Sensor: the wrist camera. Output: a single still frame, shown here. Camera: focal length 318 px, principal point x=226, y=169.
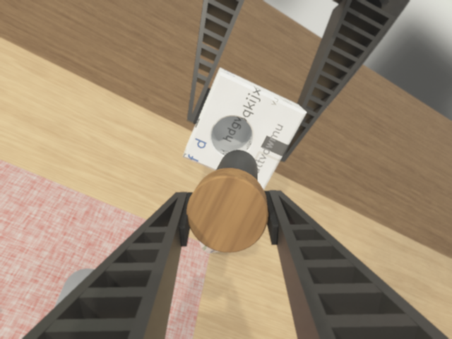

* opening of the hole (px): x=232, y=137
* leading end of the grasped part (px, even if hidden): x=238, y=167
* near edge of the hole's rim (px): x=230, y=116
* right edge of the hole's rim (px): x=253, y=135
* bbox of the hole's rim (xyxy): [211, 116, 253, 156]
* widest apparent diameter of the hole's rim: 42 px
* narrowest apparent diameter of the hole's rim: 40 px
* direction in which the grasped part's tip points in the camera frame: [0.09, -0.23, 0.97]
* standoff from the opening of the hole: 27.7 mm
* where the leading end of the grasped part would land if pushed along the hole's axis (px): x=236, y=150
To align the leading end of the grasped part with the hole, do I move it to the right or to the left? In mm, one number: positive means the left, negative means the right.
2.0
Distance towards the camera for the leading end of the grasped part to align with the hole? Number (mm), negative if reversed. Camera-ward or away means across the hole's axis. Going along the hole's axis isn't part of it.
8.2
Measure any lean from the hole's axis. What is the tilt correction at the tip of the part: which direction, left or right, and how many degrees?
Left, 5°
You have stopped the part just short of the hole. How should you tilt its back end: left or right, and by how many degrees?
Right, 5°
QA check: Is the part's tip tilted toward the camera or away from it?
The tip is tilted 10° away from the camera.
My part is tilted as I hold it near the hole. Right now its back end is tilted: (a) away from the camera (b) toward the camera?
b
